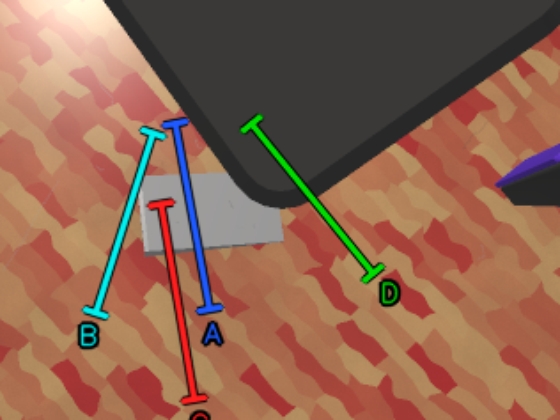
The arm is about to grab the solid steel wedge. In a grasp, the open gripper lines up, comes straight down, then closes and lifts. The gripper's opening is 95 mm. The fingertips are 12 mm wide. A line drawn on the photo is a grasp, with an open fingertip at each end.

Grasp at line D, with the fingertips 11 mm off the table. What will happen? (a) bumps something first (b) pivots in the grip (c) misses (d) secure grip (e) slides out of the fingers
c
